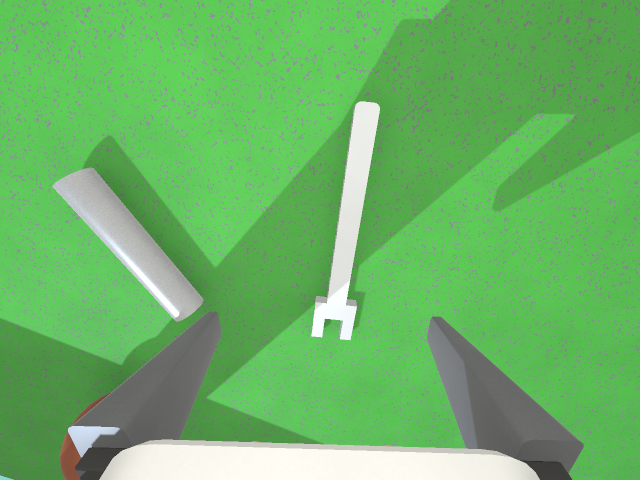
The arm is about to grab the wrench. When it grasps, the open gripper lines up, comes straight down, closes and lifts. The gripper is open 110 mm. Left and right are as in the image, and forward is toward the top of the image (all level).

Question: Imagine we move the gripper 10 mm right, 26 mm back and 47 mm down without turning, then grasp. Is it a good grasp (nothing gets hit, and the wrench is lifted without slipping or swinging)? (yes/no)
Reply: no

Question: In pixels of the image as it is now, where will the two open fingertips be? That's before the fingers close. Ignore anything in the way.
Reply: [261, 309] and [415, 312]

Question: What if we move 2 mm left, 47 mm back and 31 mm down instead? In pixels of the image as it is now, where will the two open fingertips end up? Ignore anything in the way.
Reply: [241, 349] and [400, 352]

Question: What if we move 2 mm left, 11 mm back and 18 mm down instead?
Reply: [229, 317] and [412, 321]

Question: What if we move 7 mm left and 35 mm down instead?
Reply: [227, 287] and [399, 290]

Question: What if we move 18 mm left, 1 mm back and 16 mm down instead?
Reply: [198, 305] and [387, 309]
